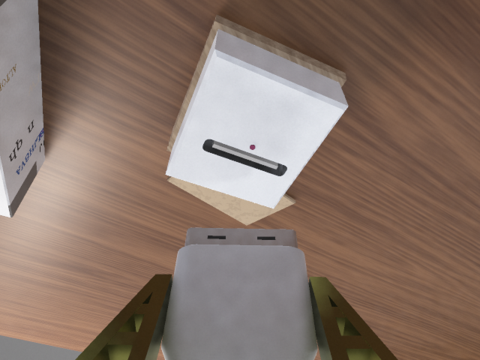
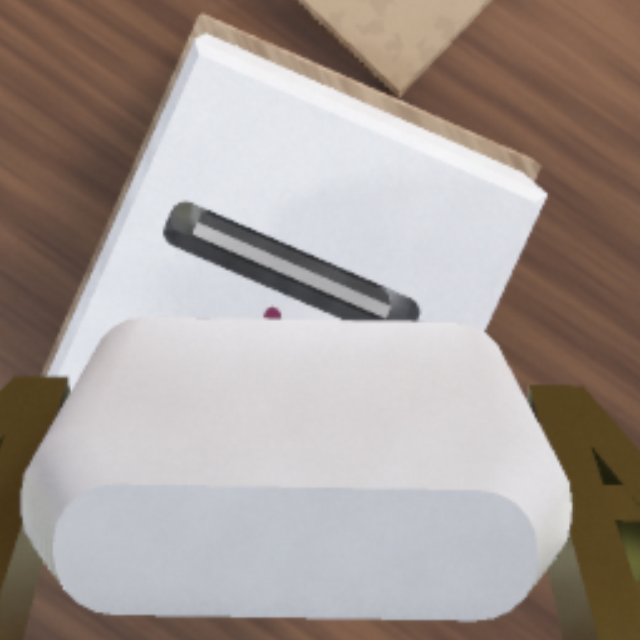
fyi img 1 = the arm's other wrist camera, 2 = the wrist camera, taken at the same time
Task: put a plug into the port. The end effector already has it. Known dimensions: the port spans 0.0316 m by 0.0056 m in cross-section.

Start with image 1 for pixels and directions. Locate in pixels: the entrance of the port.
(245, 158)

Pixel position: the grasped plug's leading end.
(241, 233)

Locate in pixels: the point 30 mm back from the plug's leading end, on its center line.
(239, 338)

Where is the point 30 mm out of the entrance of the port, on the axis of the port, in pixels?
(245, 223)

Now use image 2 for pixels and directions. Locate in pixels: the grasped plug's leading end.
(299, 346)

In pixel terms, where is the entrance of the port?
(291, 272)

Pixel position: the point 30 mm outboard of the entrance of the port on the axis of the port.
(288, 351)

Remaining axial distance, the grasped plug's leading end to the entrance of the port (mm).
33 mm

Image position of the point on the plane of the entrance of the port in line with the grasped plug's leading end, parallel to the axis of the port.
(301, 261)

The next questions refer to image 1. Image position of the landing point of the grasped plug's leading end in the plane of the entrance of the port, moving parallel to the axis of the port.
(242, 161)

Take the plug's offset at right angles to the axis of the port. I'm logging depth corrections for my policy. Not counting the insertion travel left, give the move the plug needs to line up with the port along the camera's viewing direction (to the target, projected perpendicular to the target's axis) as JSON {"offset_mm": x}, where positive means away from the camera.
{"offset_mm": -1}

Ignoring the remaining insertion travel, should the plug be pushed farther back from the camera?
No.

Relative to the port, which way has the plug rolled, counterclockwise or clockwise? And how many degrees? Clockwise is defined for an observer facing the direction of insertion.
Counterclockwise, 23°

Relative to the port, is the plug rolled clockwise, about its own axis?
No
